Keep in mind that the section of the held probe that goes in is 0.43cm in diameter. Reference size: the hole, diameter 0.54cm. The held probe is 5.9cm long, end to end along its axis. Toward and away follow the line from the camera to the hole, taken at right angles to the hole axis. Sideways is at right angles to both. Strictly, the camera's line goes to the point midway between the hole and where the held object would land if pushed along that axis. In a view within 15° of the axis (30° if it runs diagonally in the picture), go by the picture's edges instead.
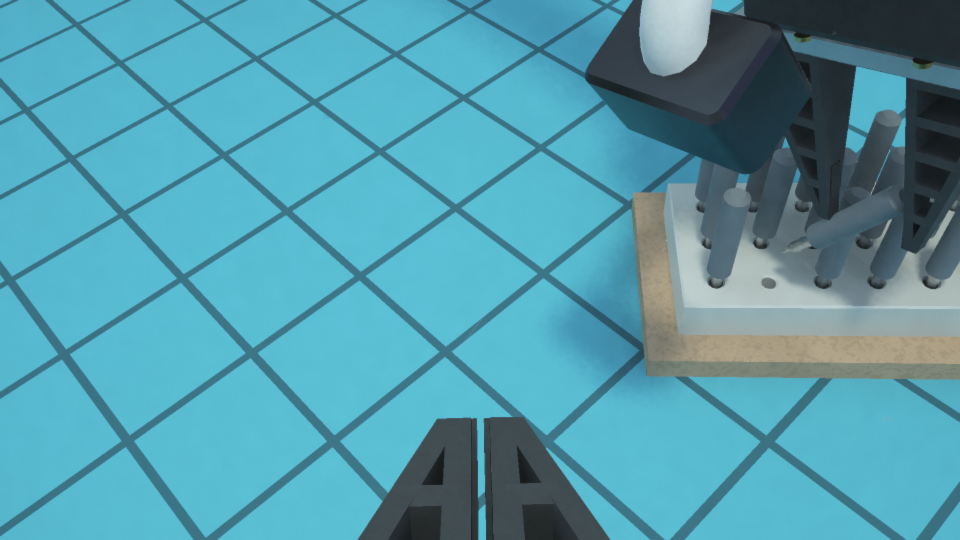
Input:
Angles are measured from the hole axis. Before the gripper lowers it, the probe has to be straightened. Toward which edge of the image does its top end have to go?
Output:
Left
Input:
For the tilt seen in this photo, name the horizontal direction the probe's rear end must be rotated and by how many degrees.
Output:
Left, 28°
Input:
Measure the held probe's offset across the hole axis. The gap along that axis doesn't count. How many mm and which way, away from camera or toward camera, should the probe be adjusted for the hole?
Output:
2.7 mm toward the camera.
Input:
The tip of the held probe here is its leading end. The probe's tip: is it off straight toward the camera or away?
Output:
Away, by 14°.
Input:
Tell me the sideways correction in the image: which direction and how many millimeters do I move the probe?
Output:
Left, 1.5 mm
